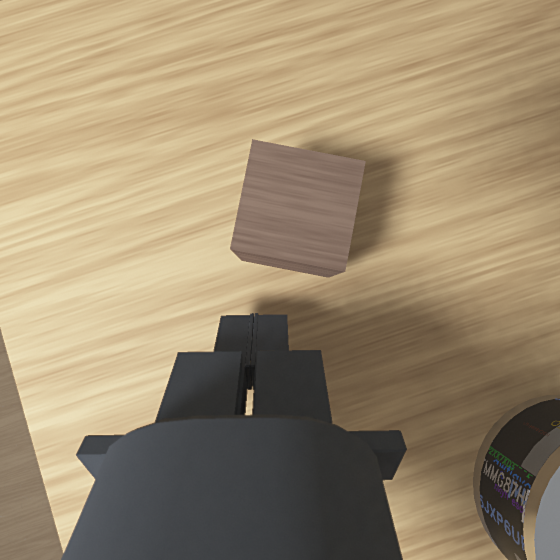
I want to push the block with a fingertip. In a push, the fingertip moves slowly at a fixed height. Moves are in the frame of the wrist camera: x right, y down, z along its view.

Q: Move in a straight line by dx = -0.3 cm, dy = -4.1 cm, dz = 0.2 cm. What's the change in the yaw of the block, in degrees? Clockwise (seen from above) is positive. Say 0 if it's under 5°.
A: 19

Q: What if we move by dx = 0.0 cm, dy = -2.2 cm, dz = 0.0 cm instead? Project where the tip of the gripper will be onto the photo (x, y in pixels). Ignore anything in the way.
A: [255, 275]

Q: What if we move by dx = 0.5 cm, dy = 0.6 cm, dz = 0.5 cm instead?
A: [266, 337]

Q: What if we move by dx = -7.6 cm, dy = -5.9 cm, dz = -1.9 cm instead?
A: [49, 174]

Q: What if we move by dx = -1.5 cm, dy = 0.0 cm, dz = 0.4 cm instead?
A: [222, 323]
